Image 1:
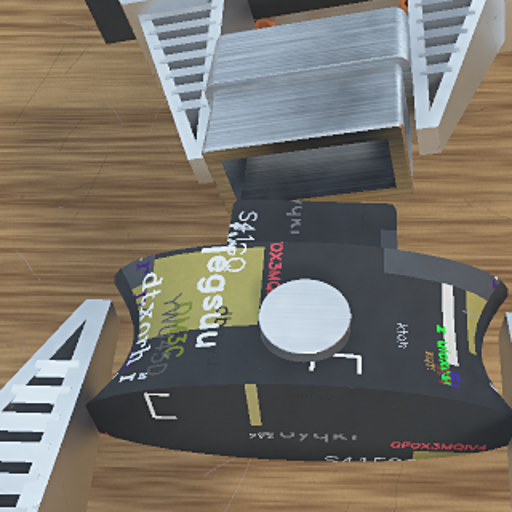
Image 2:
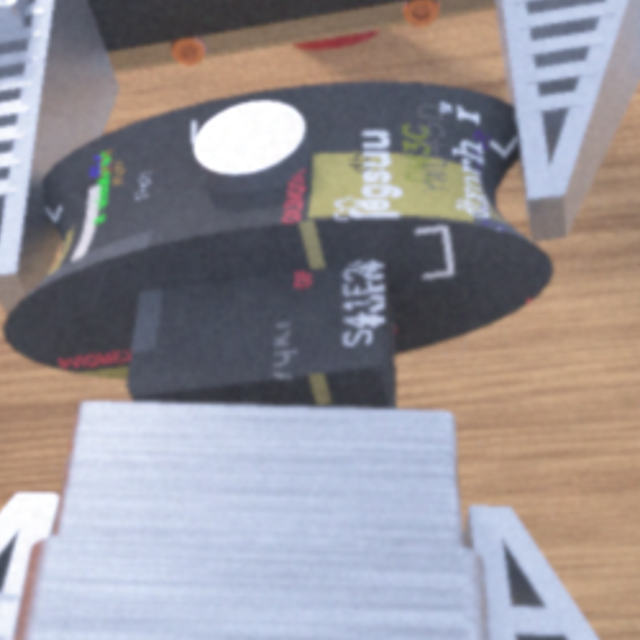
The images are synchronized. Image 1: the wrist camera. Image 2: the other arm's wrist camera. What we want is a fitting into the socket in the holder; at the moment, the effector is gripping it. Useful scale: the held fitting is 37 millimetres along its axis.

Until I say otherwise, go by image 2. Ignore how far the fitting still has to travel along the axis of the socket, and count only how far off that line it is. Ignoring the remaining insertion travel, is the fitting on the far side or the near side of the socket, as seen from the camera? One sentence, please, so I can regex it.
It is on the far side.
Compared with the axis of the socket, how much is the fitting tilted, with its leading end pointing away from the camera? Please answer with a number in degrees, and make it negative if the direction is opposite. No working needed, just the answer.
0
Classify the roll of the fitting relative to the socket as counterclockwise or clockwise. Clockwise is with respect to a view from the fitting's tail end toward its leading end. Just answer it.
Clockwise
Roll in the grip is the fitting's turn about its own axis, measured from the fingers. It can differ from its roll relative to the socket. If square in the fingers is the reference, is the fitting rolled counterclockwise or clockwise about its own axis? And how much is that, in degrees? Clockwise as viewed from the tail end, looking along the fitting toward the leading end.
0°
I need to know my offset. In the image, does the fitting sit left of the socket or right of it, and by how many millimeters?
Left of it, 0.7 mm
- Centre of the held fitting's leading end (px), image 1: (315, 218)
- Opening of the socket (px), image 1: (309, 174)
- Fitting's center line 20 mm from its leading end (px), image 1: (309, 321)
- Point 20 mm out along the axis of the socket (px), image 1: (302, 268)
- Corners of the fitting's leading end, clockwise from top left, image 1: (238, 198), (392, 203), (388, 237), (242, 233)
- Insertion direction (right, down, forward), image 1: [0.03, -0.79, 0.61]
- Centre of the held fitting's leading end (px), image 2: (262, 409)
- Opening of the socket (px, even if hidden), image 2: (266, 460)
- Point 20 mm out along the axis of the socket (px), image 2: (275, 305)
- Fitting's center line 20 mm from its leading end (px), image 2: (271, 267)
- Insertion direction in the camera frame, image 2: [-0.02, 0.79, -0.61]
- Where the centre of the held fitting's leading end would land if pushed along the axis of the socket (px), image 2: (258, 475)
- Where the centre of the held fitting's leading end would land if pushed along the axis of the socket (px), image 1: (317, 183)
